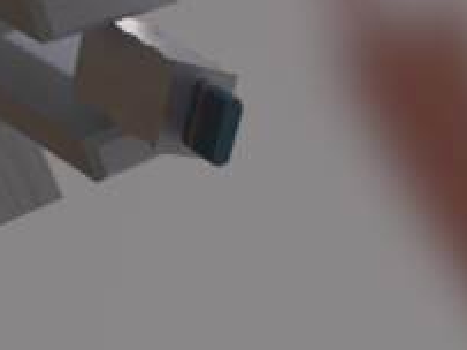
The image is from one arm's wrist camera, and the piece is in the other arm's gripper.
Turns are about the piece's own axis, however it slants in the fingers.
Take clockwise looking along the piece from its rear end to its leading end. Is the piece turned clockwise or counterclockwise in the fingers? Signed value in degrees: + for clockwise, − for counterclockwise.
-30

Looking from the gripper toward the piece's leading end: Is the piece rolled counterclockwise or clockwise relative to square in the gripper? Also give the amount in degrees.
30° counterclockwise

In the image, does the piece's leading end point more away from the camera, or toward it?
toward
